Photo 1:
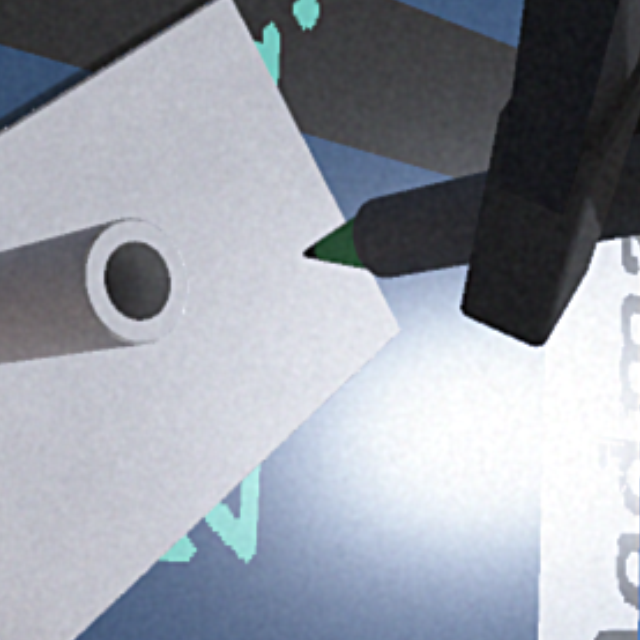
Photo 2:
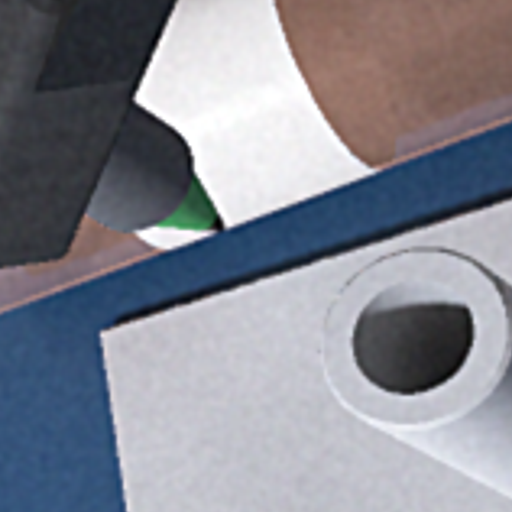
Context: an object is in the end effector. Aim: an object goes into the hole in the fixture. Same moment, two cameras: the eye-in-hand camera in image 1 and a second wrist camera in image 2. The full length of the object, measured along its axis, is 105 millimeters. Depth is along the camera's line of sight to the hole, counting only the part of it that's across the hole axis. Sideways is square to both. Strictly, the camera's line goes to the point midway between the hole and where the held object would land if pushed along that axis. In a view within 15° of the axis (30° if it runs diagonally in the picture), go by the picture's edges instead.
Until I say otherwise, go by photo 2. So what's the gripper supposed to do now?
It's lined up and straight, so slide it straight in.
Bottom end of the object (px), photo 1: (305, 253)
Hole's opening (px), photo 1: (138, 280)
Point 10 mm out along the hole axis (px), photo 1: (189, 270)
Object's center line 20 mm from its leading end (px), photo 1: (457, 222)
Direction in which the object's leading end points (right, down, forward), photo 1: [-0.63, 0.06, 0.77]
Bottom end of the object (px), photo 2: (220, 227)
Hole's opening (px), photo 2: (411, 336)
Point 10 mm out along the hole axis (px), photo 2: (354, 301)
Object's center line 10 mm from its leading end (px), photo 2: (145, 180)
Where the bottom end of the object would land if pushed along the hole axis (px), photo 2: (402, 337)
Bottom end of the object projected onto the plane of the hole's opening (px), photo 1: (140, 286)
